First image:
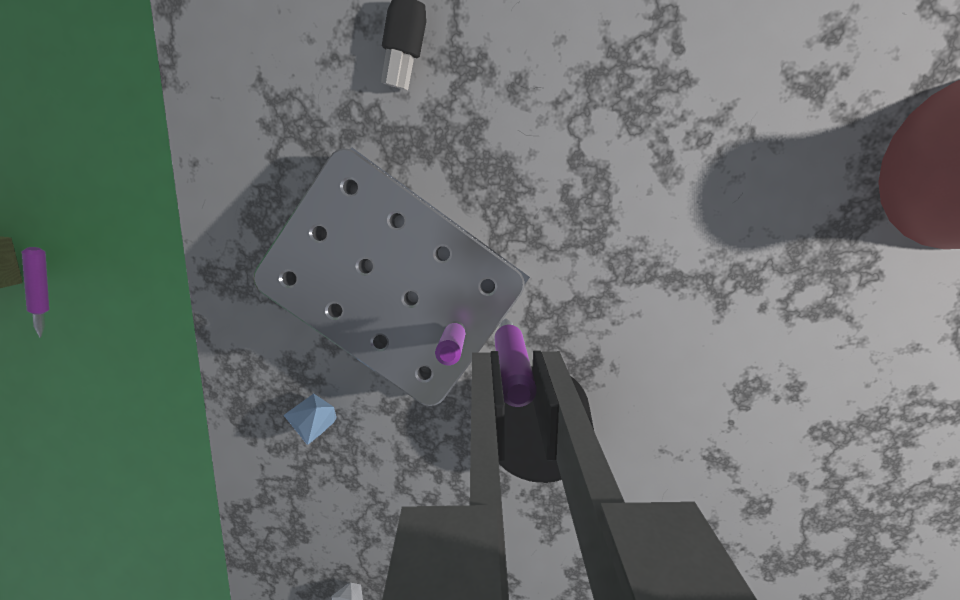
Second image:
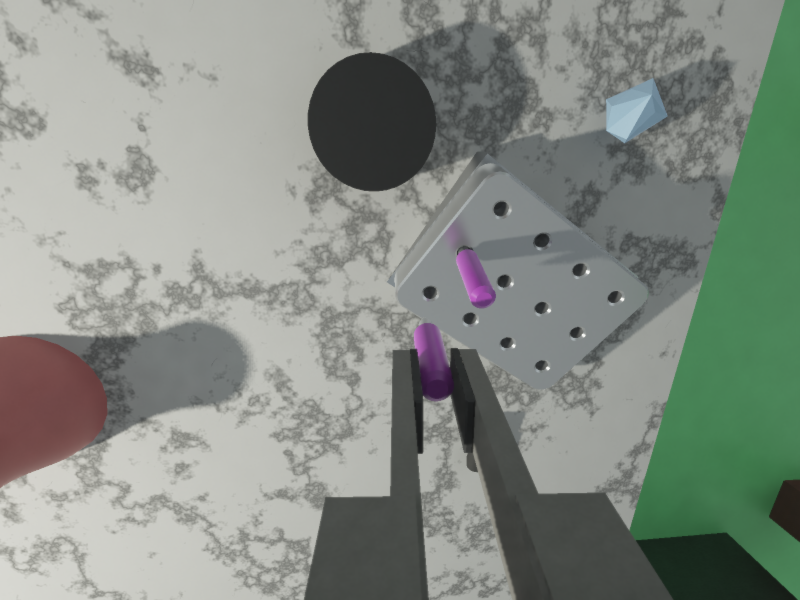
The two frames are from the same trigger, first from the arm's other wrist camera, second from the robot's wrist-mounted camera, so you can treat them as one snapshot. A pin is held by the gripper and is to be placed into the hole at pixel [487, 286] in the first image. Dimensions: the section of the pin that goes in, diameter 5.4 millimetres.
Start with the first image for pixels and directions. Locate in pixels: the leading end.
(505, 319)
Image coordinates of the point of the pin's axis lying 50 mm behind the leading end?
(515, 377)
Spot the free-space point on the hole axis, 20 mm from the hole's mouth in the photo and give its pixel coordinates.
(488, 290)
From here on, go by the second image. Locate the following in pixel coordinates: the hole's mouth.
(430, 293)
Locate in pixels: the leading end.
(424, 317)
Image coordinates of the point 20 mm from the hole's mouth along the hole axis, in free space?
(434, 313)
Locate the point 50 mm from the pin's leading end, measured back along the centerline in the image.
(434, 372)
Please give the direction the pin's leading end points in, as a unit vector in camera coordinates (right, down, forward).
[-0.01, -0.30, 0.95]
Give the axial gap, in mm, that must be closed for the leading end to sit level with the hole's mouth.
40.3 mm
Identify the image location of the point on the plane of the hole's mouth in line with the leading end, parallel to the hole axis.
(417, 277)
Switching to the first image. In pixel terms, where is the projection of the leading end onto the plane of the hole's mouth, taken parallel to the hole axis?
(501, 305)
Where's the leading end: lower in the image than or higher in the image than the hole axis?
lower
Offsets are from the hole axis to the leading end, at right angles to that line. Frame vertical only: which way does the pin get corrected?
Toward the top
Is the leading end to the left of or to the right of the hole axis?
right
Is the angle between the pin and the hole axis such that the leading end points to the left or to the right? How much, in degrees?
left, 1°
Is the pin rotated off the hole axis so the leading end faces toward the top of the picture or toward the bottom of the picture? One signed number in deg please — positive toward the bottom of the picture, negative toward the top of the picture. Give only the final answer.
-11
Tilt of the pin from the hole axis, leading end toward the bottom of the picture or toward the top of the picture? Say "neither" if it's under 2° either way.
up
